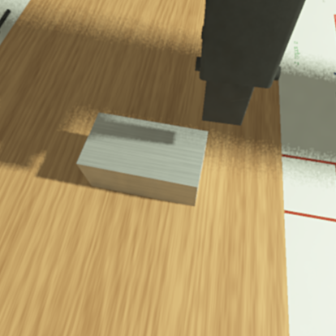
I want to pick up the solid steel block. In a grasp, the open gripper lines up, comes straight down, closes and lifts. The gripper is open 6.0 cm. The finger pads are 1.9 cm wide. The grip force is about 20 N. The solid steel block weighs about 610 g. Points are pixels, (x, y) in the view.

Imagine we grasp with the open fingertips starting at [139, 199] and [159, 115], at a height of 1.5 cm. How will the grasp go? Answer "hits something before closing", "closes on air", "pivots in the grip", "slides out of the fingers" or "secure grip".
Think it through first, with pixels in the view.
Way in: clear.
The fingers overlap it by 1.7 cm from their tips.
Width at the pads: 3.5 cm
Once gripped, the pads press on it head-on.
Weight: about 610 g
Center of mass: [147, 159], 0.1 cm horizontally from the middle of where it's gripped
The pads can hold that.
Answer: secure grip
